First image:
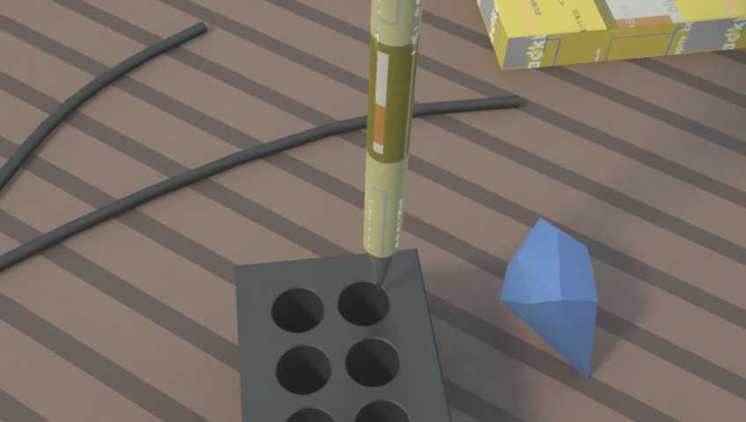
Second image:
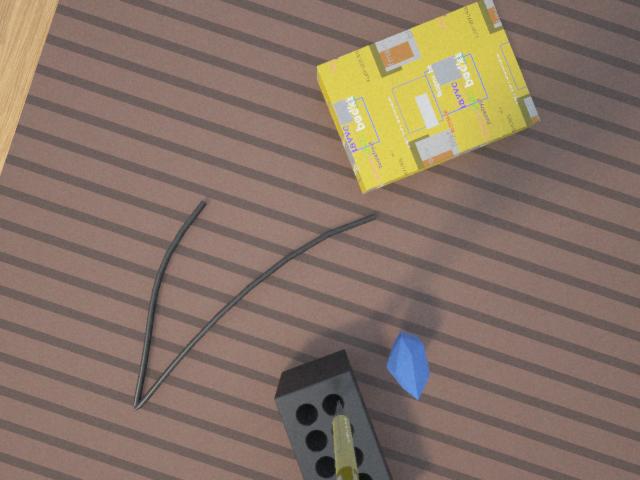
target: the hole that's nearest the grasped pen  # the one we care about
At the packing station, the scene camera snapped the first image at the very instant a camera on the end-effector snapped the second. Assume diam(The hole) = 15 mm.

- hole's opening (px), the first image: (363, 302)
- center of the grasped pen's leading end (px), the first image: (378, 288)
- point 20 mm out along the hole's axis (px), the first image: (365, 264)
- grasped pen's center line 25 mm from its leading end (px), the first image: (382, 238)
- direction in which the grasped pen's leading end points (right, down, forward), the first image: [-0.03, 0.61, 0.79]
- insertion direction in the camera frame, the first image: [-0.03, 0.61, 0.79]
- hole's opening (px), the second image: (333, 405)
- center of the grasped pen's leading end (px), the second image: (338, 400)
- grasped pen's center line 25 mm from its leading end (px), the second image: (341, 425)
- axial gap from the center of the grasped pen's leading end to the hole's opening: 2 mm
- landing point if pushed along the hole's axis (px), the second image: (338, 398)
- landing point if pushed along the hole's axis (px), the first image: (378, 293)
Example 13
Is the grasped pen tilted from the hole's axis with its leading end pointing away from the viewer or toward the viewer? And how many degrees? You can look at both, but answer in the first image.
0 degrees
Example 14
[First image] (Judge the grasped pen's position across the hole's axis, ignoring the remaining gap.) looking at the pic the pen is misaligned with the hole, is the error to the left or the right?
to the right
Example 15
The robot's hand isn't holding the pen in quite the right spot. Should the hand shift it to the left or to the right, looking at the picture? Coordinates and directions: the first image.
It should shift it to the left.
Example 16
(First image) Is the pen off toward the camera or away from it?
away
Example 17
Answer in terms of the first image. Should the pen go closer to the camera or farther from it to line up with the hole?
Closer
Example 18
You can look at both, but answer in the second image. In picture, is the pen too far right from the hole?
Yes
